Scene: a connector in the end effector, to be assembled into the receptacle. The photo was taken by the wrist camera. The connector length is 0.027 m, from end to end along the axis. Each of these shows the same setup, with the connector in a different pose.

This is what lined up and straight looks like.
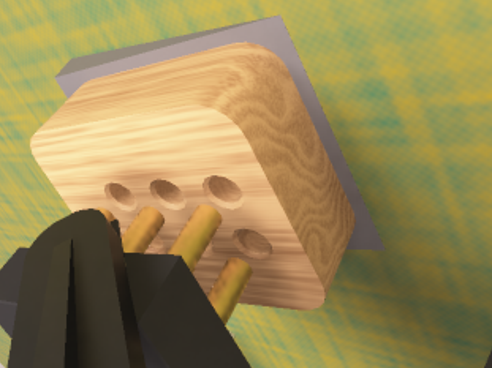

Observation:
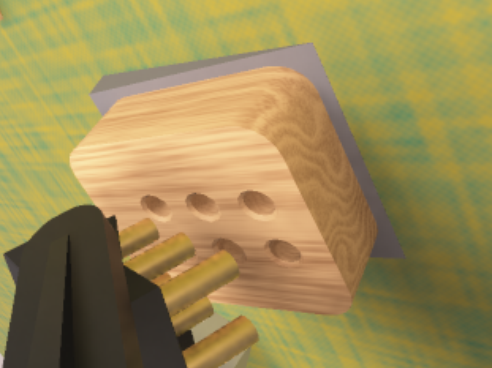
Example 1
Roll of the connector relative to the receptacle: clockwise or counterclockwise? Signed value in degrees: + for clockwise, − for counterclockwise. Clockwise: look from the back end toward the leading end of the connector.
0
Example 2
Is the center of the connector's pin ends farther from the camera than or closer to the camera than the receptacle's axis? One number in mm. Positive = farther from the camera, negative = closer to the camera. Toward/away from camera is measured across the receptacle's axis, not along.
-6.0
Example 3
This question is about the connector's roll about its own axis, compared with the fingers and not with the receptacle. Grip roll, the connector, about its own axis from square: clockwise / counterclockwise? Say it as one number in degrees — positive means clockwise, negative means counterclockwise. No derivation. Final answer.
-3
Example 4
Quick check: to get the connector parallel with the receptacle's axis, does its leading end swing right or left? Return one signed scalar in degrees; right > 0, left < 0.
-26
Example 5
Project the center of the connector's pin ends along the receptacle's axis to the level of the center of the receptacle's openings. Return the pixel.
[230, 216]

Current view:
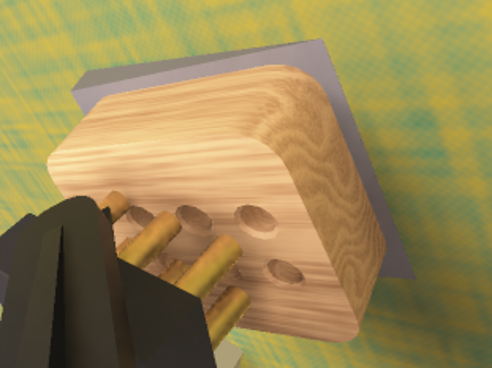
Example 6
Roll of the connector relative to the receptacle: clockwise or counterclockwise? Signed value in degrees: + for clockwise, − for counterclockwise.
+15
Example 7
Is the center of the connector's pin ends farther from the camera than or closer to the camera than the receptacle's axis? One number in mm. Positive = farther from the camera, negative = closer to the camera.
+1.0
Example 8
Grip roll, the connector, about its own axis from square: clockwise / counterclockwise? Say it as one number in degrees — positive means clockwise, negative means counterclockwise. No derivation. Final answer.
+16
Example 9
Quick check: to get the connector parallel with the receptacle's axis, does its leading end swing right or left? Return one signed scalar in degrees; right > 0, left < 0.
-10
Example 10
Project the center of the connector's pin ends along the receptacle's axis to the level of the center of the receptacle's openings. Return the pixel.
[184, 234]

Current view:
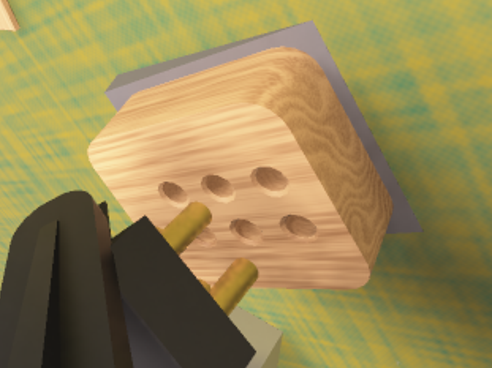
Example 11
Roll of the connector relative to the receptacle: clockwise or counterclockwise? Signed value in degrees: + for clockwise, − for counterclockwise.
-20
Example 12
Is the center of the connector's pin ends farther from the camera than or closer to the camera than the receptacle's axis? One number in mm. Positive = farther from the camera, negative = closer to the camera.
-2.5
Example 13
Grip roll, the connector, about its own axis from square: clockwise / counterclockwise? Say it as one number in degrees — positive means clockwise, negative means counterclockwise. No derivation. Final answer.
-24
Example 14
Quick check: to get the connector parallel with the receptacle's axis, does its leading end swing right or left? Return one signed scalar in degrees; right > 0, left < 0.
-9
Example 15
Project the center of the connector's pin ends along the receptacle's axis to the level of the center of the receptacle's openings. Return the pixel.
[222, 196]

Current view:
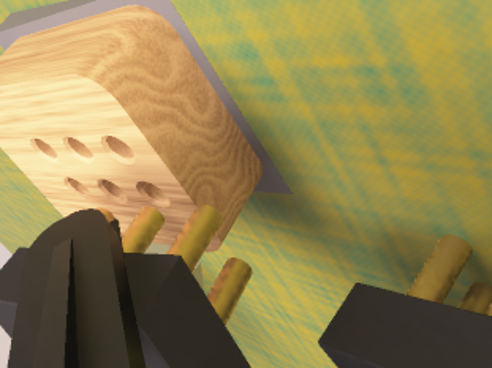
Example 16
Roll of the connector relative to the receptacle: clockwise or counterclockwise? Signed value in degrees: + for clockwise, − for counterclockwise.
0
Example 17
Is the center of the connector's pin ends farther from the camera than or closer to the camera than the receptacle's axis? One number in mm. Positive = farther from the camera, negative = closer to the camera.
-7.8
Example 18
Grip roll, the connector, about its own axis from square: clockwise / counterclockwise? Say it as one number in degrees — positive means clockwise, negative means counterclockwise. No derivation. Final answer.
0
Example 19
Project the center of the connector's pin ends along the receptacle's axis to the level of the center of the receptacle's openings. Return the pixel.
[185, 213]

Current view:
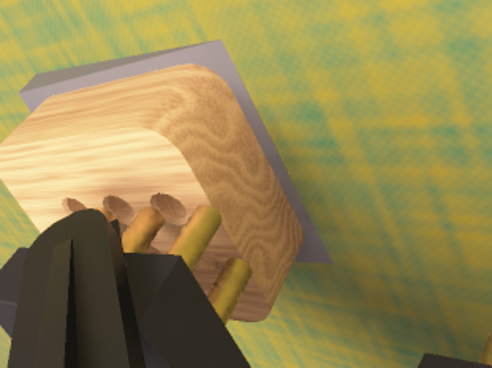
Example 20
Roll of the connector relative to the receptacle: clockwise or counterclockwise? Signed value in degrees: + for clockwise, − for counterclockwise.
0
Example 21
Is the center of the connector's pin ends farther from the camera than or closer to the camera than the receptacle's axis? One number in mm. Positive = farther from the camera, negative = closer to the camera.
-6.4
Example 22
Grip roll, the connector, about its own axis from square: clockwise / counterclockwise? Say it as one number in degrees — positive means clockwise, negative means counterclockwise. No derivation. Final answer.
0
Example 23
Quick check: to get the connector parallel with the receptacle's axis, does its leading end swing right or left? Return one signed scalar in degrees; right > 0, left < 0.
0
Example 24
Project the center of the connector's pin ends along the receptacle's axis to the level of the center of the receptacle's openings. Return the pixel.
[171, 236]

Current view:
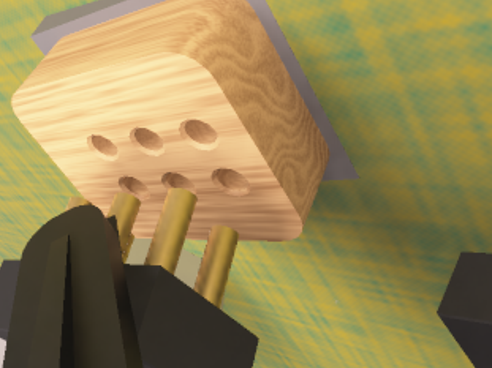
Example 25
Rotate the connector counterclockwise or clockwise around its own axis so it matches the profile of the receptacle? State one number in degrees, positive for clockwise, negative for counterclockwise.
+2
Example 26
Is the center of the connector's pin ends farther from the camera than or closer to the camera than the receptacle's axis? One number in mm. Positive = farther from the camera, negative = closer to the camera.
-3.1
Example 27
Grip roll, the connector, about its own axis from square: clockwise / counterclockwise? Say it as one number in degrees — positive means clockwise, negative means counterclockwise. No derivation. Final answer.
-2
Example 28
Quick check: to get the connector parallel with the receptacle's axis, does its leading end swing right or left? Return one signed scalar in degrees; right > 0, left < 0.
+10
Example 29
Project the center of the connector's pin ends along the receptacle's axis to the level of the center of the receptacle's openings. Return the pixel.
[179, 162]

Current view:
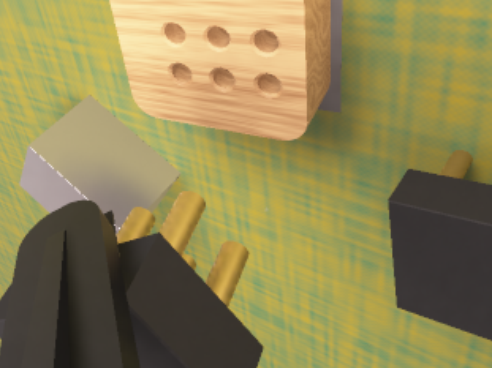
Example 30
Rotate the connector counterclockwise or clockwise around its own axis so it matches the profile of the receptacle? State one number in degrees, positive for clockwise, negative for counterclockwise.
+32
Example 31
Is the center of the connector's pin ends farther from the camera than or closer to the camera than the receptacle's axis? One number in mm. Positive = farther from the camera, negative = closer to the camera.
-8.0
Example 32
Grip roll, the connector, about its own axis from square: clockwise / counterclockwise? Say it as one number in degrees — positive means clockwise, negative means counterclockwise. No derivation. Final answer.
-11
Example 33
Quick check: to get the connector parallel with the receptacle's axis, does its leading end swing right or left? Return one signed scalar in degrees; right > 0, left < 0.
+4
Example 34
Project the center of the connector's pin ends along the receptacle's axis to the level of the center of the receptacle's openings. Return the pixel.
[277, 67]
